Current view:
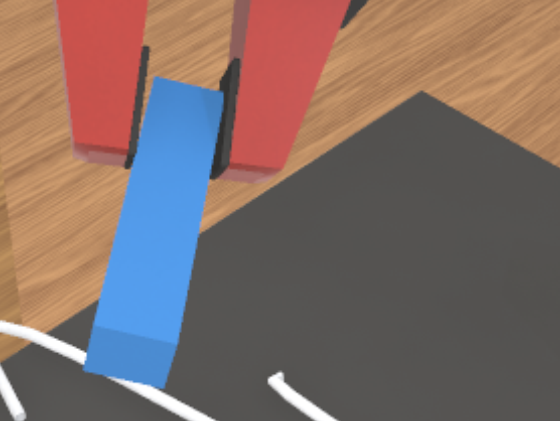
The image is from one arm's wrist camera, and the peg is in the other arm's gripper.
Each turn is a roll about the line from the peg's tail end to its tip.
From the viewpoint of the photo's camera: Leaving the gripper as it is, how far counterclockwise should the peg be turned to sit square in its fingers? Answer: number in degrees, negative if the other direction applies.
2
